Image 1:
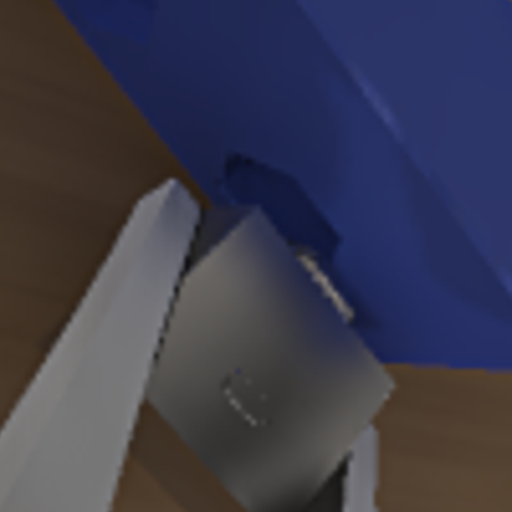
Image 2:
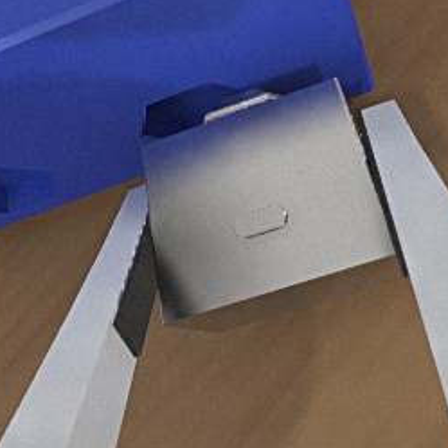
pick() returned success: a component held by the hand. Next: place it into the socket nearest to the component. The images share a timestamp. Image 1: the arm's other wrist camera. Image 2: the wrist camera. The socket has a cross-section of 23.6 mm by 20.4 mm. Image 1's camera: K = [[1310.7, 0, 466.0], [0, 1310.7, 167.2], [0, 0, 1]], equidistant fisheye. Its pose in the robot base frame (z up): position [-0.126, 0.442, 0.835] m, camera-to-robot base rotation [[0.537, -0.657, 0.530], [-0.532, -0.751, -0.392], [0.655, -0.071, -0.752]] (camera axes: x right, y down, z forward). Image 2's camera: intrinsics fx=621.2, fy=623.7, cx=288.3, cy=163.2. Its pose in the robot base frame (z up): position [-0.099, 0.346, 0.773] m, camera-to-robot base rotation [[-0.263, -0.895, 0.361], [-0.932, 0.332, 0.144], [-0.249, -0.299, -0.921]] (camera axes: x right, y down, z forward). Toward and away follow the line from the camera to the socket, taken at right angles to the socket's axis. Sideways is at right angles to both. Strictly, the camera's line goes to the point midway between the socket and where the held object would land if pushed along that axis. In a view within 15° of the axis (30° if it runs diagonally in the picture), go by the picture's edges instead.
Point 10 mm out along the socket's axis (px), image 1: [236, 258]
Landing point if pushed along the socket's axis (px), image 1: [317, 260]
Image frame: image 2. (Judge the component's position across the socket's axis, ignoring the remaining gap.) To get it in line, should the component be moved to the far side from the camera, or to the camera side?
To the far side from the camera, 2.8 mm.
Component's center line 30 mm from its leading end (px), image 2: [287, 258]
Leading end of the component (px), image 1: [311, 268]
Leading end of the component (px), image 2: [248, 105]
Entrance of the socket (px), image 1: [277, 212]
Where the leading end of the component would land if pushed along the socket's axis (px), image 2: [246, 97]
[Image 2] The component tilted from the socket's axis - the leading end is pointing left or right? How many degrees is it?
Right, 1.2°
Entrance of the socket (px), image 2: [199, 116]
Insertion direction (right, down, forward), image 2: [-0.26, -0.89, 0.36]
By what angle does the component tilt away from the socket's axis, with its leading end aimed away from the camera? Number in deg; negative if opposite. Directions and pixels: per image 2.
-0.3
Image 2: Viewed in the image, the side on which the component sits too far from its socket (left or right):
Right
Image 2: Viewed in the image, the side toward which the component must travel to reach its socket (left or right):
Left
